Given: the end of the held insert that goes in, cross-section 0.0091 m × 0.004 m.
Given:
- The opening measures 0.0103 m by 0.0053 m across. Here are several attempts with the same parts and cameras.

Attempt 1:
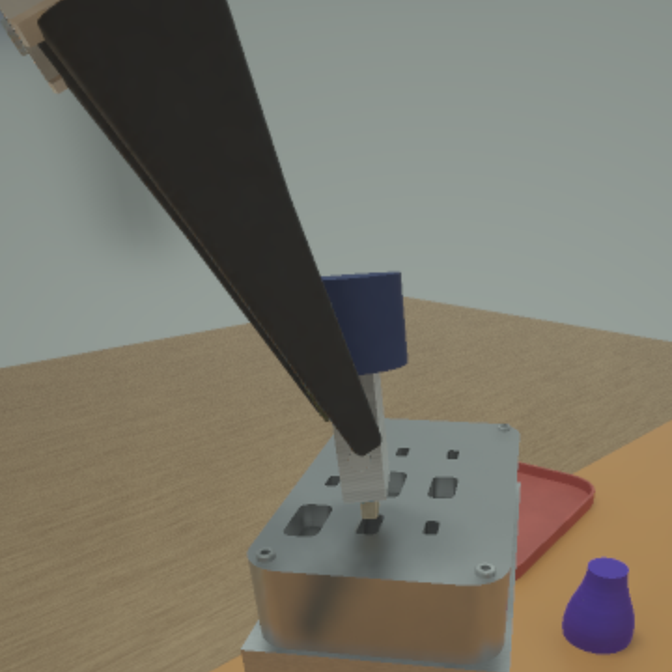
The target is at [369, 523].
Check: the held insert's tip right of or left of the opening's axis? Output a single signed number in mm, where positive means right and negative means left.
0.6
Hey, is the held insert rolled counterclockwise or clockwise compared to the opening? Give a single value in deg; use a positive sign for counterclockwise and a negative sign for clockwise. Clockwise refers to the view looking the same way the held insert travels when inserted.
9
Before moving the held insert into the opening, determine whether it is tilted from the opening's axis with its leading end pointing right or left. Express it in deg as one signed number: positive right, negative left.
3
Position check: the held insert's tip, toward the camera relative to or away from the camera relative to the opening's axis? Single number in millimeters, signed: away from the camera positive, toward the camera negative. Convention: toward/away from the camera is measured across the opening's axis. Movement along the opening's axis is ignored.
1.4
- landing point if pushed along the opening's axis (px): [371, 521]

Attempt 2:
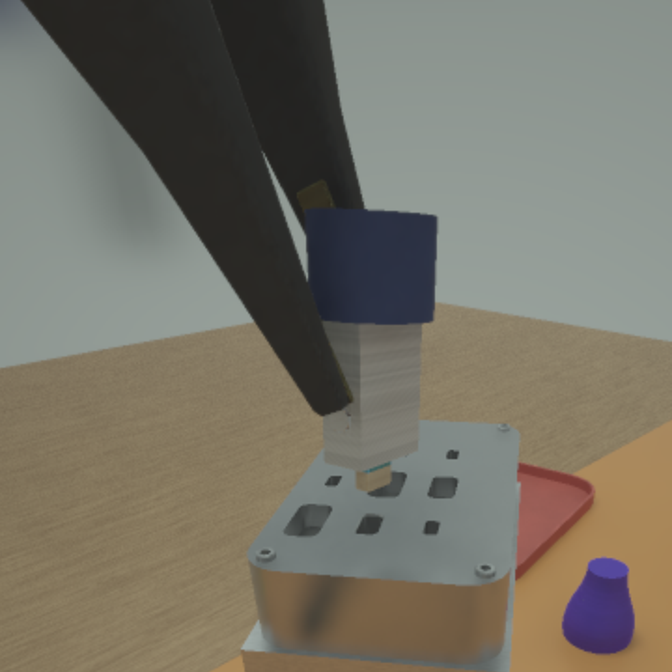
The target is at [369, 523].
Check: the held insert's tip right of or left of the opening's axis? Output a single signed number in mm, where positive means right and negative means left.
1.4
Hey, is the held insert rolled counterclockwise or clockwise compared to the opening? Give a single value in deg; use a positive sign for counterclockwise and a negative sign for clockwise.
-25
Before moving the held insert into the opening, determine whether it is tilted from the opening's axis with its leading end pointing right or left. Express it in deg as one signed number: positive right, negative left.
-3
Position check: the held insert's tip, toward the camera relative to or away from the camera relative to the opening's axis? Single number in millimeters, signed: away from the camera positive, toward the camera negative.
-9.5
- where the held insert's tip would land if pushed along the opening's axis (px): [376, 541]

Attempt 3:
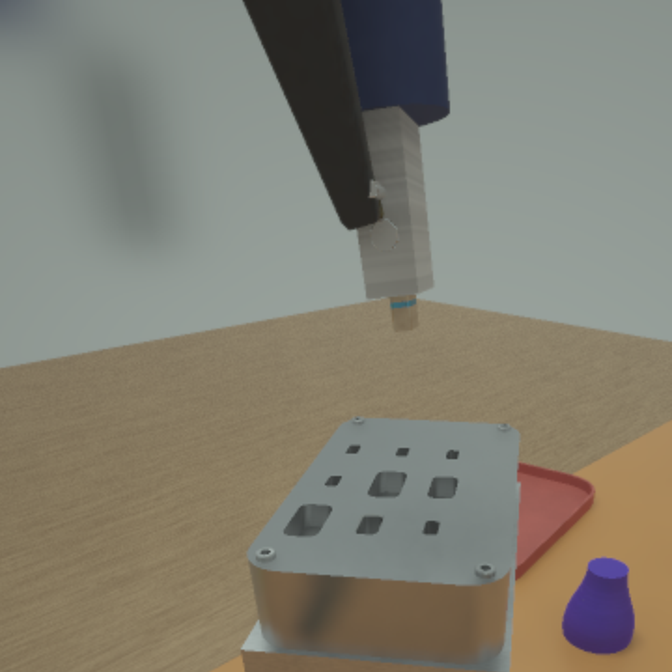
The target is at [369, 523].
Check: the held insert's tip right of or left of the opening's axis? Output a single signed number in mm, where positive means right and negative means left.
10.1
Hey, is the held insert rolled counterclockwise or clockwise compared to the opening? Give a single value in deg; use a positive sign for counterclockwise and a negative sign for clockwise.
0
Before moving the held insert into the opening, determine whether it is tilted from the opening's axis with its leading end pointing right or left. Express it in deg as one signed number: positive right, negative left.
6
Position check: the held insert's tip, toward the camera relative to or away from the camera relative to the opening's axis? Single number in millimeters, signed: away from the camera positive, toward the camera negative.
-4.2
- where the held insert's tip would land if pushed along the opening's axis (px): [410, 530]

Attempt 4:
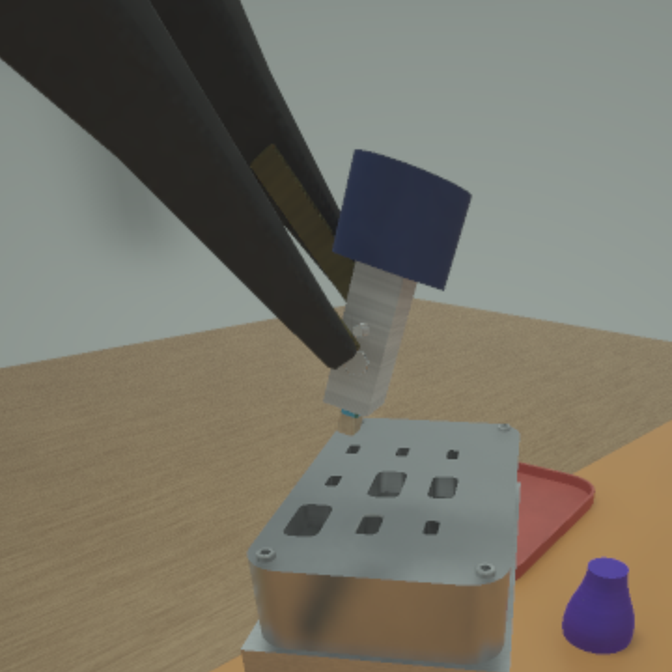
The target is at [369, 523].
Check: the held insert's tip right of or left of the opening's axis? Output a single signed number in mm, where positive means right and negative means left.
-3.6
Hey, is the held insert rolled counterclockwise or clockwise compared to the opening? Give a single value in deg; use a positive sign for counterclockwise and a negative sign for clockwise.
0
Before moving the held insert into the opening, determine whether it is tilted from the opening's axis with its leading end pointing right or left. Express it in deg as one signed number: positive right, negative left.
-18
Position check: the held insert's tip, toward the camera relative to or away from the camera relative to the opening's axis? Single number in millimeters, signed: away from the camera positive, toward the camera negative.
3.3
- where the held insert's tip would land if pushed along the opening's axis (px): [354, 518]

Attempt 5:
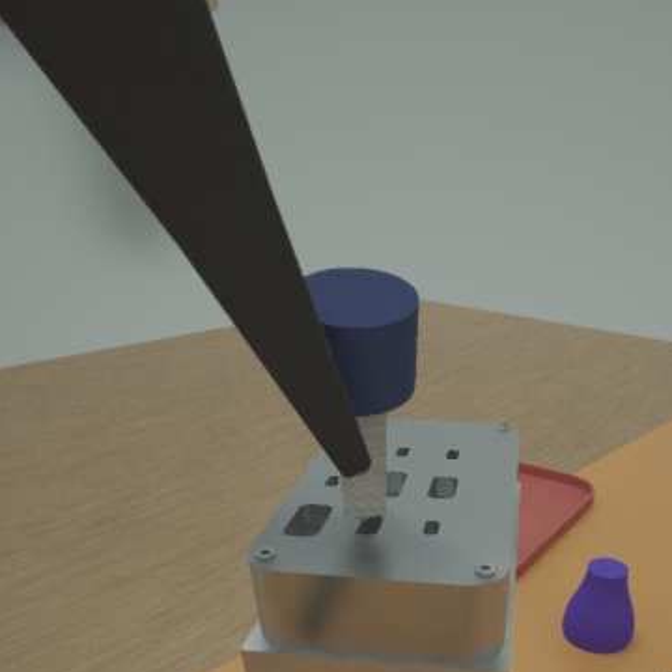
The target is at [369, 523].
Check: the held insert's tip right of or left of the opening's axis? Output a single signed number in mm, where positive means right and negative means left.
-1.8
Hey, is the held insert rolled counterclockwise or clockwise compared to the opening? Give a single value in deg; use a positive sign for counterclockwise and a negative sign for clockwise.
18
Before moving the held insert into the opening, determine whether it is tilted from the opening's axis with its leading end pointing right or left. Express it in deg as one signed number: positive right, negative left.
-2
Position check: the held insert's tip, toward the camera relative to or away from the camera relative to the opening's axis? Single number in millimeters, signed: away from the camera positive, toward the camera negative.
2.8
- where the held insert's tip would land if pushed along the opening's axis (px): [361, 519]

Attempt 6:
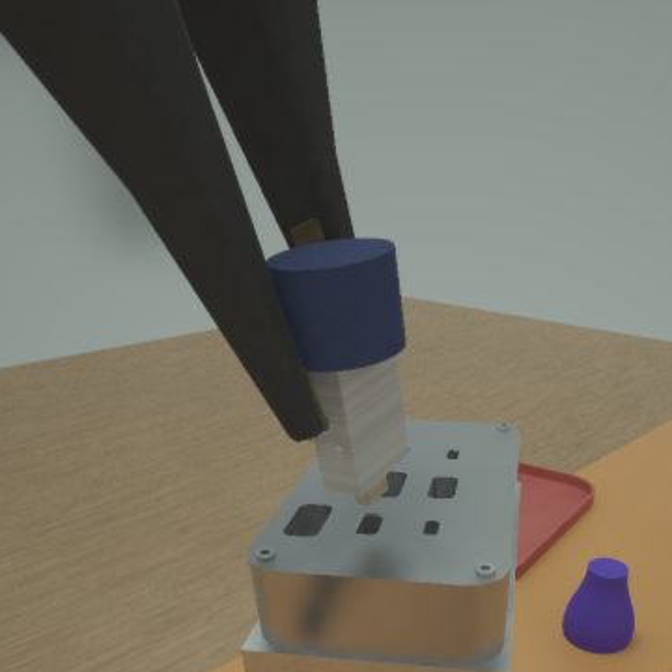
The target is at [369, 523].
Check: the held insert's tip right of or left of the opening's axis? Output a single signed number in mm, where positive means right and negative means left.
1.2
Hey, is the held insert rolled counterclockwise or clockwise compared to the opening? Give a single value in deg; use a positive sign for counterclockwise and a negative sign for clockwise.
-22
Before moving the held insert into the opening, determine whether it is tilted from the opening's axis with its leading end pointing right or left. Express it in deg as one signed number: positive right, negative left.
6
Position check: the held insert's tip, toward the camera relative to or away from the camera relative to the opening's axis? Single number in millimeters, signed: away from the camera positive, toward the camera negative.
-1.6
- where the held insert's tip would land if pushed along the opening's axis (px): [374, 526]

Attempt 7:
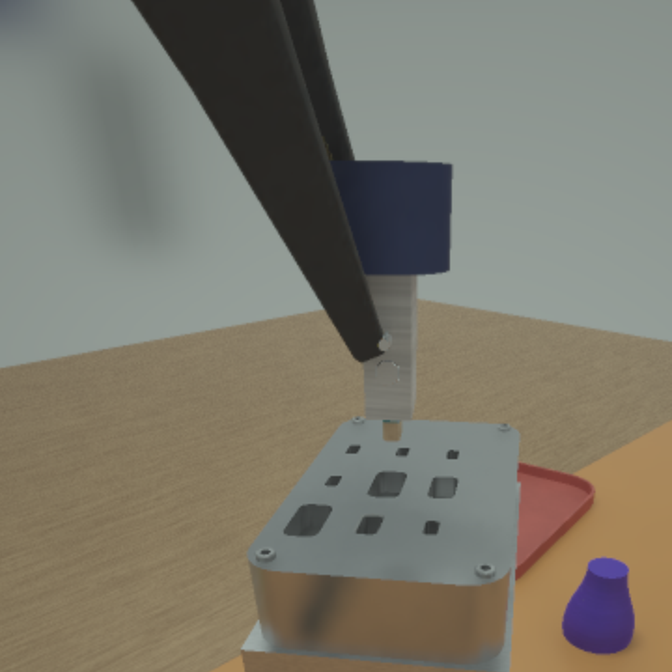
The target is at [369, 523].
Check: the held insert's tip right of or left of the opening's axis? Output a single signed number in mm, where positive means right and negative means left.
6.7
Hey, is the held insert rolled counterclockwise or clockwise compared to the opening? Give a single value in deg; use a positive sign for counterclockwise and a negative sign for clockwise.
6
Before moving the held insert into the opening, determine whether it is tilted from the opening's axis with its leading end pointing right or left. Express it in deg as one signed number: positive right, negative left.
-1
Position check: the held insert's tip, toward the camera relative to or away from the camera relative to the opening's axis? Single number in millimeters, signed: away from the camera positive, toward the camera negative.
2.0
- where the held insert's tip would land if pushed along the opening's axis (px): [395, 519]

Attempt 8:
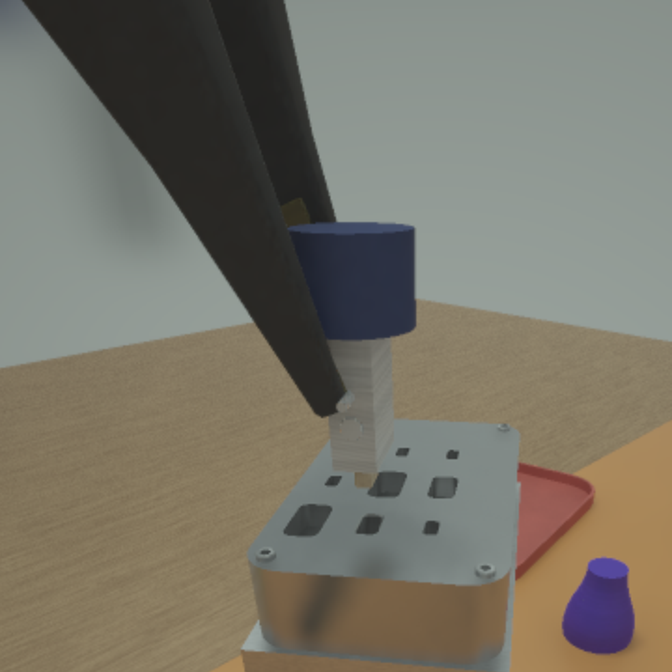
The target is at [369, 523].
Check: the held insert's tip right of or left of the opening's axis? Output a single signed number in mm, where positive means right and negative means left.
0.0
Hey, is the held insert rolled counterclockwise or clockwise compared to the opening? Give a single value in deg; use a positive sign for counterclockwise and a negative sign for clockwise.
0
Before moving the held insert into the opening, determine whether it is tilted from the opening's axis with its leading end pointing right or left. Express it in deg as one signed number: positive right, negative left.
0
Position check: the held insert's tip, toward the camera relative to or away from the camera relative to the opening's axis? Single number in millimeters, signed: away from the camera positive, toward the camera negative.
0.0
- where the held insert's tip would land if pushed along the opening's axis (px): [369, 523]
